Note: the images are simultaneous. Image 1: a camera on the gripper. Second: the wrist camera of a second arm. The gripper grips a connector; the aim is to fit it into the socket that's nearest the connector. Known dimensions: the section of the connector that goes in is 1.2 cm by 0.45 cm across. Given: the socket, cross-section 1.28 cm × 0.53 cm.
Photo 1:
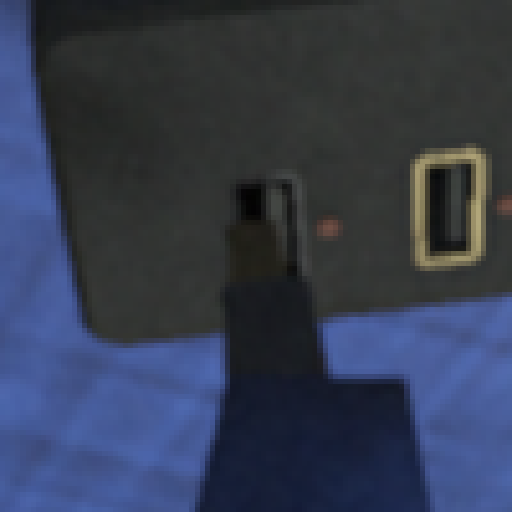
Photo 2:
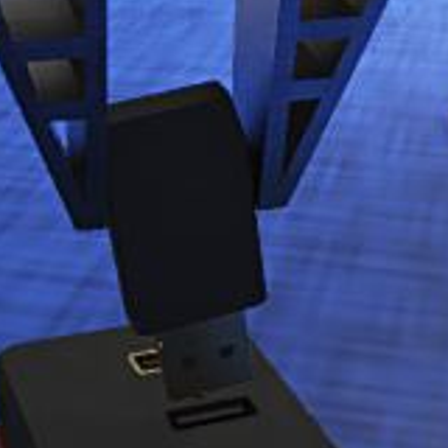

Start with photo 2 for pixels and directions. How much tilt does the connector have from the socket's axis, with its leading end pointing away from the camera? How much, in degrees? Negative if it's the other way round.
3
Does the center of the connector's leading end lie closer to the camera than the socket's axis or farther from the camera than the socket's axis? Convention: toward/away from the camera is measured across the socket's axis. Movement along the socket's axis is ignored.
Closer
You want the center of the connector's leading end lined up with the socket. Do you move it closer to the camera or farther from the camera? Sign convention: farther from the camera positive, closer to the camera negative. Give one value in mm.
2
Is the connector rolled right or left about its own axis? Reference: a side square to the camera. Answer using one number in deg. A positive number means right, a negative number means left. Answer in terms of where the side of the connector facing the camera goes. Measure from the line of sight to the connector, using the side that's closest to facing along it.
10
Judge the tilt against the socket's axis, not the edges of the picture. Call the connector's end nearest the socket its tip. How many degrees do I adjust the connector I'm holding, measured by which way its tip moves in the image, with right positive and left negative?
-8°
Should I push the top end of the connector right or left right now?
Right
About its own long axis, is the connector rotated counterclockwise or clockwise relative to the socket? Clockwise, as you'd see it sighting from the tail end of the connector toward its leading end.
Clockwise
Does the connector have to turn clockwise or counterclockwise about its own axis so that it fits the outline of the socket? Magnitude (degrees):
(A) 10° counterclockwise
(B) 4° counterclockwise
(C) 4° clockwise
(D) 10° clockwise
B
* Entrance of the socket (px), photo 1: (269,232)
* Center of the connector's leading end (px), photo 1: (253,276)
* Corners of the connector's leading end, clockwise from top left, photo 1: (225,222), (277,218), (279,328), (229,332)
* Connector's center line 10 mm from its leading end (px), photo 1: (265,347)
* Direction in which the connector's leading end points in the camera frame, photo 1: [-0.17, -0.59, 0.79]
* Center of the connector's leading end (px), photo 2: (209,383)
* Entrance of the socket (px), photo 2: (212,413)
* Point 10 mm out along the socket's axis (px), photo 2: (212,352)
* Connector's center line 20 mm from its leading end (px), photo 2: (187,256)
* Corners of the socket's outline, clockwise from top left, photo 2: (163,412), (247,395), (261,414), (175,431)
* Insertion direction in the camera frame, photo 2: [-0.02, 0.89, 0.45]
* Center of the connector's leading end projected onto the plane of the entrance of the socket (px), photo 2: (209,422)
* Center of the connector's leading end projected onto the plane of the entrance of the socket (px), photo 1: (245,225)
